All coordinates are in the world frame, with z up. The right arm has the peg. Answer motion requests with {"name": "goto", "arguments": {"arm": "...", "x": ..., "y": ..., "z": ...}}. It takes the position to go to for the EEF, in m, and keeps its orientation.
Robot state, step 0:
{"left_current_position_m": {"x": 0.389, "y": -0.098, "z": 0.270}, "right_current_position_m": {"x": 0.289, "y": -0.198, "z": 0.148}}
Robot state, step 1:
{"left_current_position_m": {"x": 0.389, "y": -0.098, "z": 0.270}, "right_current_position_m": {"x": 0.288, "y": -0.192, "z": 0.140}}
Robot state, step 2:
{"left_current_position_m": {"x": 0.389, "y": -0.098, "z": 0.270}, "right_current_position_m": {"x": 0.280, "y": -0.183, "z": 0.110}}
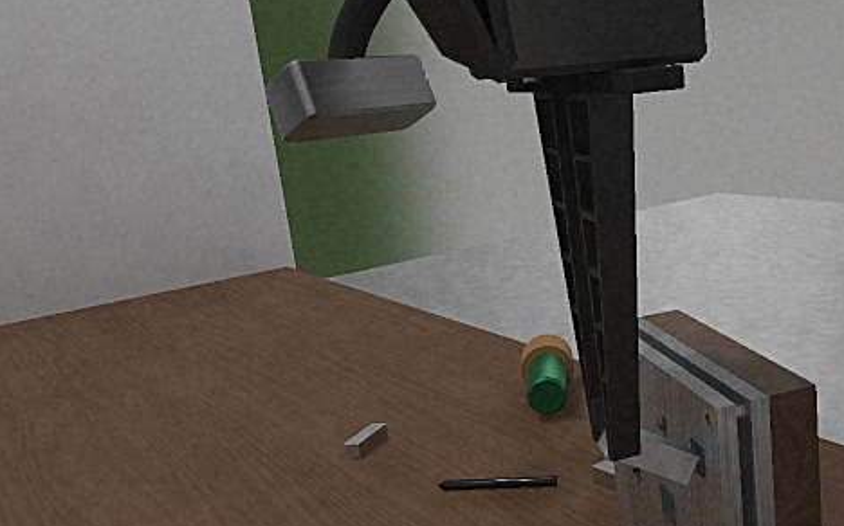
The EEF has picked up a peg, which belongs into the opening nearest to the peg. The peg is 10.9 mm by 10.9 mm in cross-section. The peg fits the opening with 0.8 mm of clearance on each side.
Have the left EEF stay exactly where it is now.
{"name": "goto", "arguments": {"arm": "left", "x": 0.389, "y": -0.098, "z": 0.270}}
